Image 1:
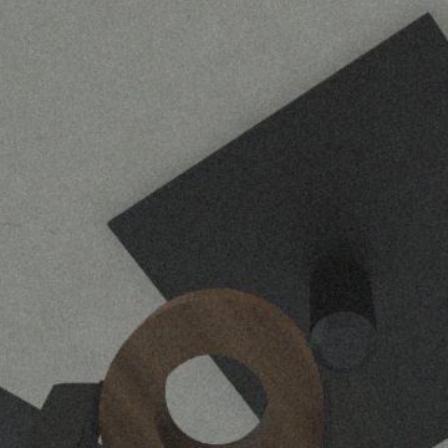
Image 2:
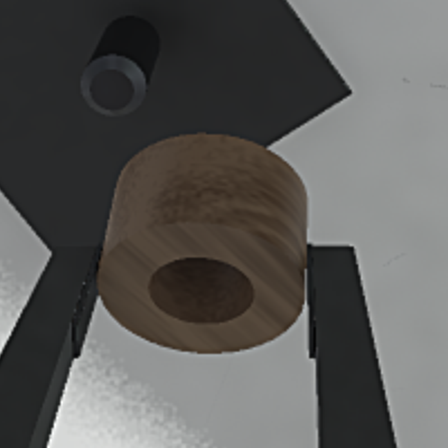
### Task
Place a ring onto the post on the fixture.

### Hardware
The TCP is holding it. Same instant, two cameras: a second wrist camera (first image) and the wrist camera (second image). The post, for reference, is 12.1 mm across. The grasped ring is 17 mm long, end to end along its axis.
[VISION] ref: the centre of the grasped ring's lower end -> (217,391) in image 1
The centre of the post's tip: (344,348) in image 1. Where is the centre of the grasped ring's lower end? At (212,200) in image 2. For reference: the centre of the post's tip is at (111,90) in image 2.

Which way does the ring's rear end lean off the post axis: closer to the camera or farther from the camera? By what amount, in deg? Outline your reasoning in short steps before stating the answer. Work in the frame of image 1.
If it were straight, the ring would be seen about 31° from end-on
It's seen about 10° from end-on
Its rear end leans 31 - 10 = 21° closer to the camera, so its leading end points farther from the camera
Final answer: closer, 21 deg

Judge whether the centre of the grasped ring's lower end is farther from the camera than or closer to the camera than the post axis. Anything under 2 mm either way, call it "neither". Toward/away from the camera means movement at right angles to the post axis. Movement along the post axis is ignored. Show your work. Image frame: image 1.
Image 1: leading end at (217,391), post at (344,348)
Image 2: leading end at (212,200), post at (111,90)
Let g be the gap along the axis, d the offset away from image 1's camera, and s the offset to the right in image 1
s ≈ -20.3 mm
In image 1 it looks 5.3 mm out along the axis: 0.48 g + 0.87 d + 0.09 s = 5.3
In image 2 it looks 10.5 mm out along the axis: 0.41 g - 0.85 d + 0.33 s = 10.5
Solving: g = 27.5 mm, d = -7.0 mm
Final answer: closer

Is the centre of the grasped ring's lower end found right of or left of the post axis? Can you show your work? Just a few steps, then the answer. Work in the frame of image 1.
Leading end at (217,391), post at (344,348)
Gap along the axis ≈ 27.6 mm
Pushed straight on, it lands at (229,307)
Its miss has a component of 116.6 px left
Scale that way ≈ 5.74 px/mm
Offset = 116.6 / 5.74 = 20.3 mm
Final answer: left
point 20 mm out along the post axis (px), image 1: (348,409)
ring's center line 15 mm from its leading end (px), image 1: (212,409)
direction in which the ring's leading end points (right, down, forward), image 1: [-0.03, 0.10, 0.99]
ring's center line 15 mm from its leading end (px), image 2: (202,278)
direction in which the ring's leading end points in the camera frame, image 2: [0.03, -0.59, 0.81]
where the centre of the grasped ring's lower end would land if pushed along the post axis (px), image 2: (222,129)

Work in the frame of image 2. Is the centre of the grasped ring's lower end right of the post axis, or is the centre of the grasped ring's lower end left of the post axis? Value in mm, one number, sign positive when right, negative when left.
21.4

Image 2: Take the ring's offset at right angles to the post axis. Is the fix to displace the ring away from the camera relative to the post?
No

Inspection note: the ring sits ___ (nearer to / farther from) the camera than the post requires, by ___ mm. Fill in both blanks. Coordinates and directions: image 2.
Farther from, 2.0 mm
